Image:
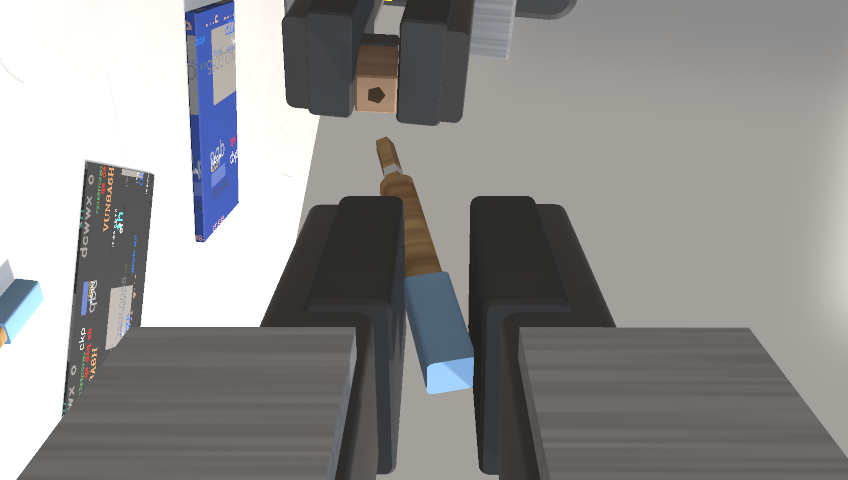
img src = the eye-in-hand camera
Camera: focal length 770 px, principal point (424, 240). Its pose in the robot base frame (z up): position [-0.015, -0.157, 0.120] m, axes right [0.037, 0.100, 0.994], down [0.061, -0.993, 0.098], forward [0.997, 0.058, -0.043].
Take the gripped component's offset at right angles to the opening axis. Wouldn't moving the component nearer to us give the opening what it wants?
Yes
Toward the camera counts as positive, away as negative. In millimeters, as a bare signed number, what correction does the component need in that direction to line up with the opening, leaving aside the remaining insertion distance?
2.0
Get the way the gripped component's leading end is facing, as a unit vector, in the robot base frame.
[0.68, 0.67, -0.30]
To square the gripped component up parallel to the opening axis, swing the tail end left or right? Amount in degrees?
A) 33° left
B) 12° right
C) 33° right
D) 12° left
D
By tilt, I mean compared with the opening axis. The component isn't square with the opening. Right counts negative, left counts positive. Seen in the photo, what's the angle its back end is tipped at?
-12°
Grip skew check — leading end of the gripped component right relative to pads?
no
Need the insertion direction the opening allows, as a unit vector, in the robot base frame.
[0.75, 0.65, -0.10]
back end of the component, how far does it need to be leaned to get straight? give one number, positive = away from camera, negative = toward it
-3°
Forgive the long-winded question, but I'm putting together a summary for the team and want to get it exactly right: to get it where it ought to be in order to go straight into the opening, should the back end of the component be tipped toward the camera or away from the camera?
Toward
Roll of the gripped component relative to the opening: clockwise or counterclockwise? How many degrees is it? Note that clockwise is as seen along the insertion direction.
counterclockwise, 4°
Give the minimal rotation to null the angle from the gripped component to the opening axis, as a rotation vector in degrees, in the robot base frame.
[7, -9, -4]
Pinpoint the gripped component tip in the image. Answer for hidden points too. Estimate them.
(383, 143)
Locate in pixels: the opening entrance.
(375, 95)
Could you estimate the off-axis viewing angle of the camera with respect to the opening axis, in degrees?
27°
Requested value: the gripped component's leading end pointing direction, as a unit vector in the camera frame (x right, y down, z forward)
[-0.20, -0.66, 0.73]
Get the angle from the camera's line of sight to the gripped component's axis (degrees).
36°
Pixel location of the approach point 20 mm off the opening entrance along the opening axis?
(371, 142)
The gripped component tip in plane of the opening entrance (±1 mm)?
no
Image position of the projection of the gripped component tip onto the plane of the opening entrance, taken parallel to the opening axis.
(386, 104)
